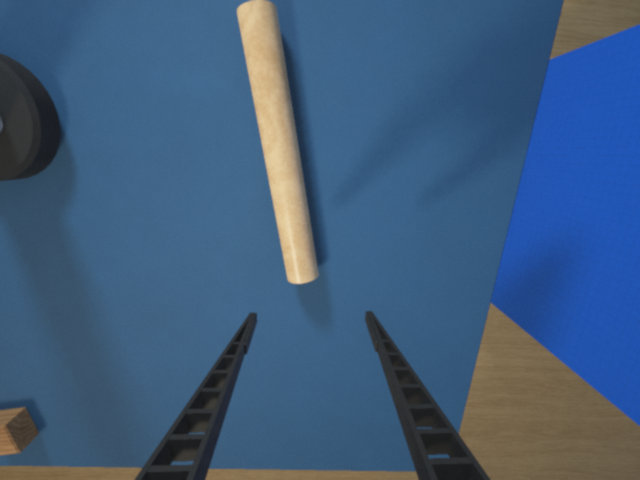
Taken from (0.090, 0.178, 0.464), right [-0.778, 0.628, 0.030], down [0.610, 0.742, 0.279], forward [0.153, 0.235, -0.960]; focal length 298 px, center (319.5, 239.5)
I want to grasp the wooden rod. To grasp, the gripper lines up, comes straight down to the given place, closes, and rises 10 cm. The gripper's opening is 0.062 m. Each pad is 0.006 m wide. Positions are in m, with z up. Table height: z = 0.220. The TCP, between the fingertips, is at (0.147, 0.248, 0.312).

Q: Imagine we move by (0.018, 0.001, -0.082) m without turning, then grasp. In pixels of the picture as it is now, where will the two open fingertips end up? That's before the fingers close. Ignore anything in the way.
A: (259, 279) and (332, 278)

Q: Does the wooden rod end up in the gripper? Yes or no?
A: No
